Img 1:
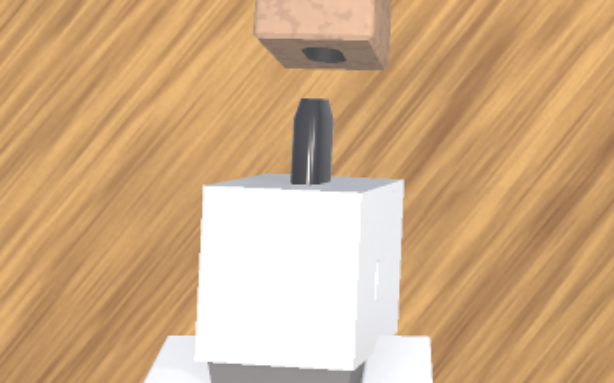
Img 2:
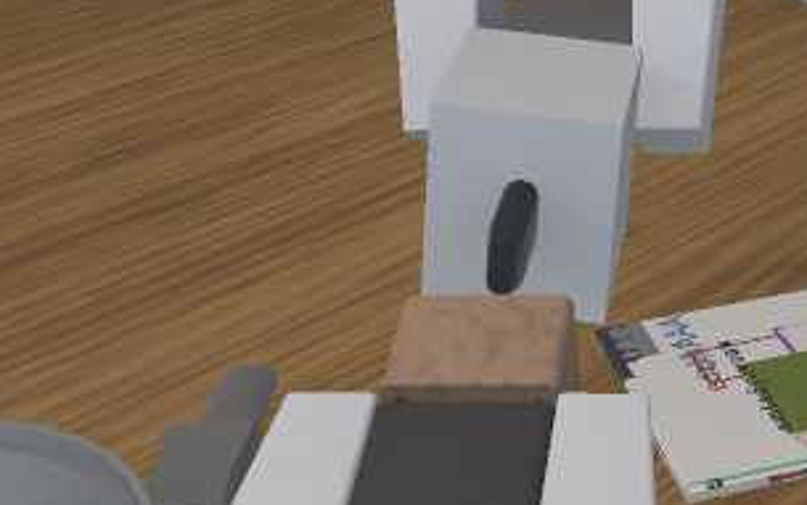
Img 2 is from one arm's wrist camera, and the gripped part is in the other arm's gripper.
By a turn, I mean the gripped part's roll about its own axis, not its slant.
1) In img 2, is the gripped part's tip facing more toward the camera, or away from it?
Toward
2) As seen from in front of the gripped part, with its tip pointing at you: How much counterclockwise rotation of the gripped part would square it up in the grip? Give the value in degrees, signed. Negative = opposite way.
7
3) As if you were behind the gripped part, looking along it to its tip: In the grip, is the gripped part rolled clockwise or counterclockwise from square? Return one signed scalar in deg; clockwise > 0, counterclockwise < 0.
-7
